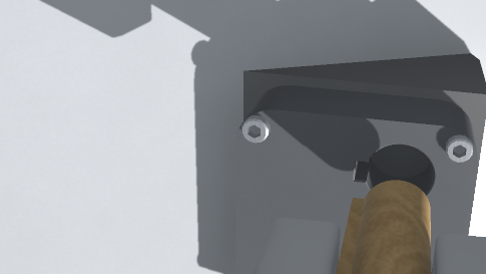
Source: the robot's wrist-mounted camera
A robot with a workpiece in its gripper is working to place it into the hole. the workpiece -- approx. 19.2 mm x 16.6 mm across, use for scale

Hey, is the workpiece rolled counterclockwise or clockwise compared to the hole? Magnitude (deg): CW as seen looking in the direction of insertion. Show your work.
Across its tip, its midline runs from (357, 205) to (435, 213)
Matched to the hole, that would run from (357, 205) to (435, 213)
So it's rolled about 0°
Answer: 0°
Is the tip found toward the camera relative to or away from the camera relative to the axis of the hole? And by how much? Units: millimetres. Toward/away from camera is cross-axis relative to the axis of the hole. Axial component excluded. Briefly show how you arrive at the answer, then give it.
Tip at (396, 209), hole at (399, 175)
Gap along the axis ≈ 9.1 mm
Pushed straight in, it lands at (398, 186)
Its miss has a component of 11.0 px away from the camera
Scale that way ≈ 3.33 px/mm
Offset = 11.0 / 3.33 = 3.3 mm
Answer: Away, 3.3 mm
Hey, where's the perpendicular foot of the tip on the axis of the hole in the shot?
(397, 198)
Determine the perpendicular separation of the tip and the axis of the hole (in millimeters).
3.3 mm
